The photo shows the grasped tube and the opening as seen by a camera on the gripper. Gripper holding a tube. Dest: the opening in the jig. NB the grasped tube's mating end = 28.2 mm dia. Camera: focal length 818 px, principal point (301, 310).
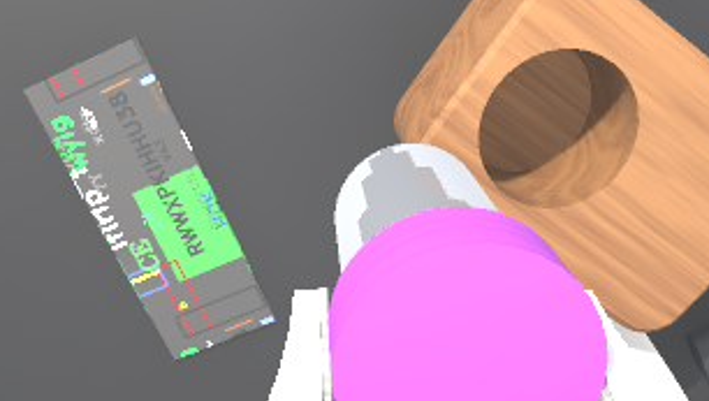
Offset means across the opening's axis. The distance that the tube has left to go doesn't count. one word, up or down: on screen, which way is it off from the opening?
down
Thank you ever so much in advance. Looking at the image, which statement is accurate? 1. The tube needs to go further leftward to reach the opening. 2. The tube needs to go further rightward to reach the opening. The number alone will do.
2
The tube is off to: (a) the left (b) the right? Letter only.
a
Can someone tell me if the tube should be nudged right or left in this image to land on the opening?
It should be nudged right.
